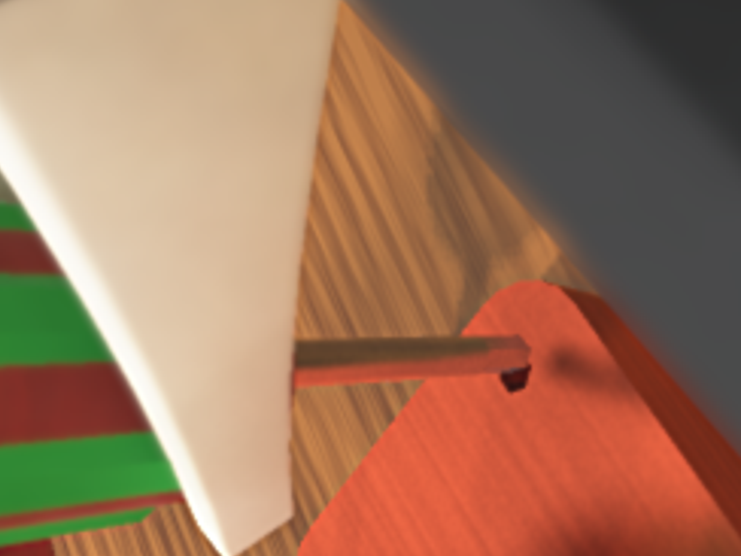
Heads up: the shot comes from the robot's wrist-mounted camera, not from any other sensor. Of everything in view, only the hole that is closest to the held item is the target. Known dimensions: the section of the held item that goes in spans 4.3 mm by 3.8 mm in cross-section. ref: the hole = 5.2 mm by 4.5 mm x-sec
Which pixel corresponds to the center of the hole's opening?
(515, 372)

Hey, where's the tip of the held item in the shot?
(516, 353)

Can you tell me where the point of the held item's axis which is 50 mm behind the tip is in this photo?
(242, 366)

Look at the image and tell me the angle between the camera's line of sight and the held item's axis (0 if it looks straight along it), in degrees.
29°

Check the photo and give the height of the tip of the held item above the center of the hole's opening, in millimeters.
4 mm

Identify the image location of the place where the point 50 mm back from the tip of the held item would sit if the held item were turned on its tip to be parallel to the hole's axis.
(159, 288)

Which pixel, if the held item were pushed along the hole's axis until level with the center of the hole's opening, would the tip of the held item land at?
(536, 357)

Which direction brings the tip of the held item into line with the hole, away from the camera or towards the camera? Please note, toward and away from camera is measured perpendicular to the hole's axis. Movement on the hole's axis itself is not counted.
away

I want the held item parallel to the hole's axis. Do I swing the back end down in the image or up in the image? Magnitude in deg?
up, 6°

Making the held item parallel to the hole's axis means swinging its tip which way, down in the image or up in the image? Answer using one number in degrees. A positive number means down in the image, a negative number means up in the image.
6

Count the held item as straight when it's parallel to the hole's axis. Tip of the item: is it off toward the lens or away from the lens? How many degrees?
Away from the lens, 13°

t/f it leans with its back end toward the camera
true
